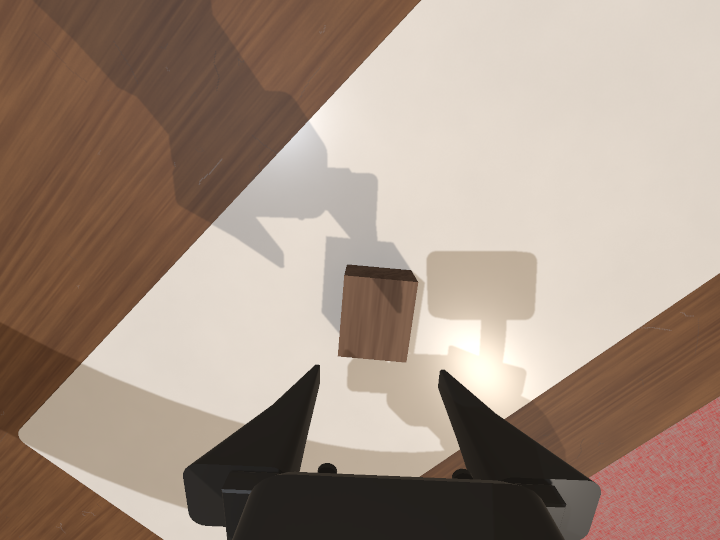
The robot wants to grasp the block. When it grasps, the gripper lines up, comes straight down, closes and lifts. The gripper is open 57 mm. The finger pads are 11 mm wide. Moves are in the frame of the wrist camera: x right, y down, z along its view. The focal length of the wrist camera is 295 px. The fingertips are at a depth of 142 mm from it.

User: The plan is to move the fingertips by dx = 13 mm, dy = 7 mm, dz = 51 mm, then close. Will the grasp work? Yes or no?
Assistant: No

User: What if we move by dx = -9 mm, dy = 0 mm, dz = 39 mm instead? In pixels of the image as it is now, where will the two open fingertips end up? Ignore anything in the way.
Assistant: [314, 351] and [407, 355]
